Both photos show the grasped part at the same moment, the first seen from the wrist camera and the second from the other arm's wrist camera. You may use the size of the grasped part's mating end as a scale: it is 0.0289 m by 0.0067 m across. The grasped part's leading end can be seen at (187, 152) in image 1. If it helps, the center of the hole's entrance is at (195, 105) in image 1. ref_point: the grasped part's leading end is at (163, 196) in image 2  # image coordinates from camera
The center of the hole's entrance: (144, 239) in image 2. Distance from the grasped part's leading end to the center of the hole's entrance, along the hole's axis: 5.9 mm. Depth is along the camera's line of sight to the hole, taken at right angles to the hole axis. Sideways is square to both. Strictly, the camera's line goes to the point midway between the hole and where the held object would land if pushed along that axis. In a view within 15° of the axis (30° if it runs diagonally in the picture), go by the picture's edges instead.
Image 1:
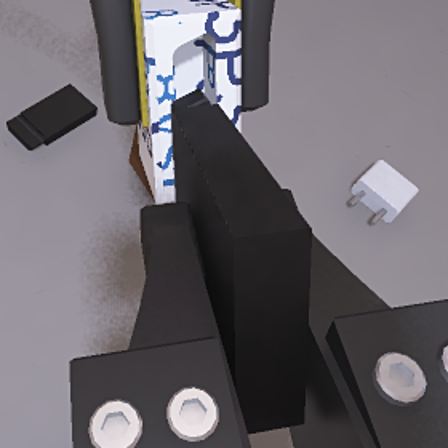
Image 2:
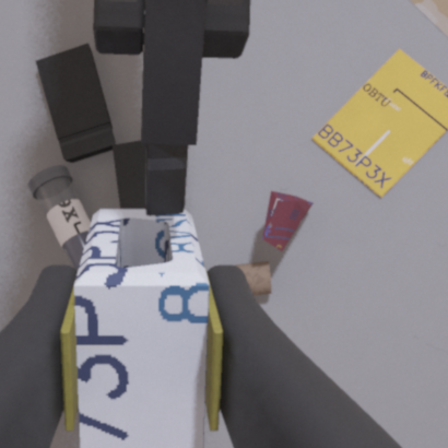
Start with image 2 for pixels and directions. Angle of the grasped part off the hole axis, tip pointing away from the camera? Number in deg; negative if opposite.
1.3
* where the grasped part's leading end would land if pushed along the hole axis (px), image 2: (162, 227)
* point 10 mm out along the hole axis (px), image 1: (207, 122)
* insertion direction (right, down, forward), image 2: [0.00, 0.93, 0.37]
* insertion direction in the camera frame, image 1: [-0.20, -0.37, 0.91]
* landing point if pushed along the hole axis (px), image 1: (181, 141)
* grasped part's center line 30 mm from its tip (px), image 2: (171, 21)
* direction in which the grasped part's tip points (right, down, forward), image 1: [-0.17, -0.35, 0.92]
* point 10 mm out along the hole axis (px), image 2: (144, 183)
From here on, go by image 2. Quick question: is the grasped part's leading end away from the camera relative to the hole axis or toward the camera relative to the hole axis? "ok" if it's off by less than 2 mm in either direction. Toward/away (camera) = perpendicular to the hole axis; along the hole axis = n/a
away
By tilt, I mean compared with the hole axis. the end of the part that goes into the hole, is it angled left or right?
left
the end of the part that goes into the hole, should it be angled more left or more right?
right
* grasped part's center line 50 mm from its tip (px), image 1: (253, 297)
